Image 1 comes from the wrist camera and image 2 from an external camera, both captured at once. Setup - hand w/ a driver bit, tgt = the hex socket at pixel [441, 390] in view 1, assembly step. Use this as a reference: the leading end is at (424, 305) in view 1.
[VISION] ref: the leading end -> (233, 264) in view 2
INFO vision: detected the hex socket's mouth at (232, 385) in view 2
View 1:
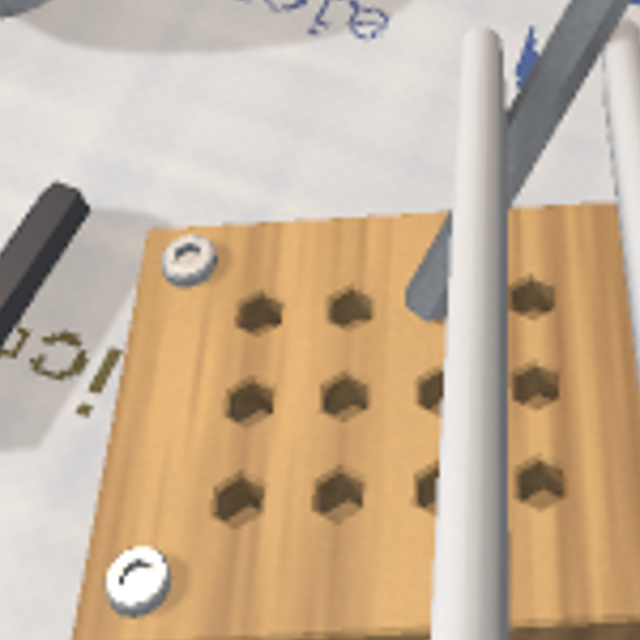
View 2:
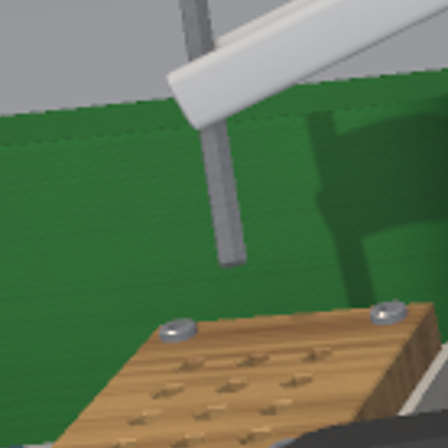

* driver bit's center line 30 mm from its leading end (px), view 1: (566, 59)
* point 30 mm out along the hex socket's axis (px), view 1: (414, 188)
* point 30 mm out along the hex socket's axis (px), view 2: (190, 198)
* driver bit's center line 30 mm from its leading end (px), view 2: (203, 69)
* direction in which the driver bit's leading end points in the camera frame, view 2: [0.19, 0.96, -0.22]
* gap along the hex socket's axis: 19.1 mm
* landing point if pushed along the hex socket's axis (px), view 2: (259, 383)
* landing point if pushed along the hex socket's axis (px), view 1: (441, 429)

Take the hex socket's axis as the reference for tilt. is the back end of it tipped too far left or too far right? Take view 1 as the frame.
right

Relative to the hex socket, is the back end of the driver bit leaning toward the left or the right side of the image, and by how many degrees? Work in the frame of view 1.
Toward the right side, 29 degrees

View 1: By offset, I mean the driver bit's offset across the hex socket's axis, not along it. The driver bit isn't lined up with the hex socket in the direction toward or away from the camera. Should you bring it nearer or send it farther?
Farther

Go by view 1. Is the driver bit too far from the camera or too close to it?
Too close to the camera, by 4.3 mm.

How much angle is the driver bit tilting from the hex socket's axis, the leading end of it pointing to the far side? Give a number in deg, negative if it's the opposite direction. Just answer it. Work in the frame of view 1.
-5

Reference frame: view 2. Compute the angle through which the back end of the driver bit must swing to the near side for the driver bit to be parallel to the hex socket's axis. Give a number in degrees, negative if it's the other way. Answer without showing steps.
29

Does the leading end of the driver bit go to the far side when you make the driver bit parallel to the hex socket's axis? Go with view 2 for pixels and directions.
yes

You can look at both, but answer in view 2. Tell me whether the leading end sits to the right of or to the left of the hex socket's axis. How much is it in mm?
right, 3.9 mm

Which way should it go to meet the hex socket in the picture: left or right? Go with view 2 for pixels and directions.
Left

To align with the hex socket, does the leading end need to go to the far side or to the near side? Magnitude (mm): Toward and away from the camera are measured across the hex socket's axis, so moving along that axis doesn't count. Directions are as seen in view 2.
far side, 1.7 mm

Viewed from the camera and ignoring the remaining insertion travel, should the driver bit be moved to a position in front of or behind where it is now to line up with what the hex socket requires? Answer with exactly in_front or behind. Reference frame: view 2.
behind
